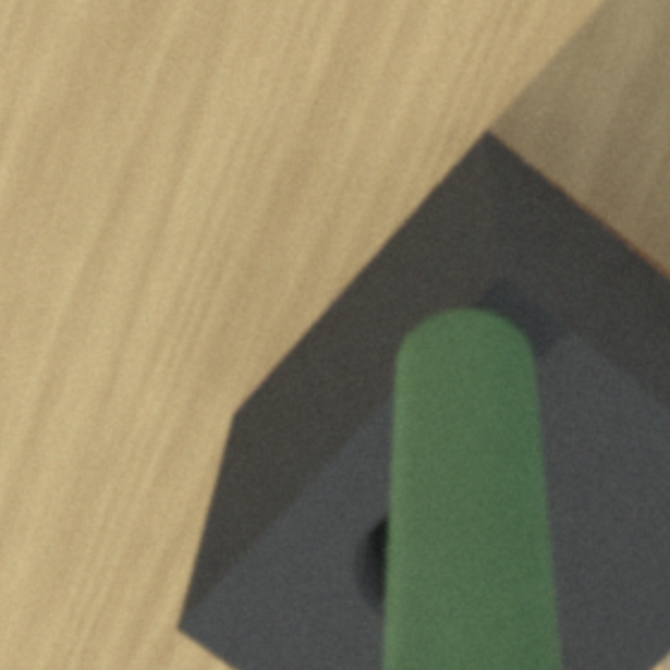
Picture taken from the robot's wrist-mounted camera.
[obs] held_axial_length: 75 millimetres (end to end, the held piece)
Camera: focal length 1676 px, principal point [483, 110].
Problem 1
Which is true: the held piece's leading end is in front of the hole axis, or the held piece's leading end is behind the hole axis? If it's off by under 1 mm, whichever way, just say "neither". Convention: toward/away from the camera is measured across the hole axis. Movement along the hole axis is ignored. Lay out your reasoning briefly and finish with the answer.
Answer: Tip at [465, 367], hole at [427, 565]
Gap along the axis ≈ 4.3 mm
Pushed straight in, it lands at [464, 348]
Its miss has a component of 216.9 px toward the viewer
Scale that way ≈ 9.66 px/mm
Offset = 216.9 / 9.66 = 22.5 mm
Answer: In front
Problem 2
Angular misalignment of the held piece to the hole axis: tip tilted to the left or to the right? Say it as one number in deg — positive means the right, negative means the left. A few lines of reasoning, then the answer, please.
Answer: Tip at [465, 367]
30 mm back along its center line: [470, 598]
If it were straight, that would be at [471, 542]
The difference has a component of 1.5 px to the left
At about 13.76 px/mm, that's 1.5 / 13.76 = 0.1 mm
Its back end leans asin(0.1 / 30) = 0° that way
Answer: 0
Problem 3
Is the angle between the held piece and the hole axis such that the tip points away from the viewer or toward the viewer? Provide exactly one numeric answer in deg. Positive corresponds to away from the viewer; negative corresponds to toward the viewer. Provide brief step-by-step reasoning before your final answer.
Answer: If it were straight, the held piece would be seen about 25° from end-on
It's seen about 34° from end-on
Its back end leans 34 - 25 = 9° away from the viewer, so its tip points toward the viewer
Answer: -9
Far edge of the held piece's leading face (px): [465, 424]
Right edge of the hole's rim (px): [492, 564]
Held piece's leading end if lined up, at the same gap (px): [427, 590]
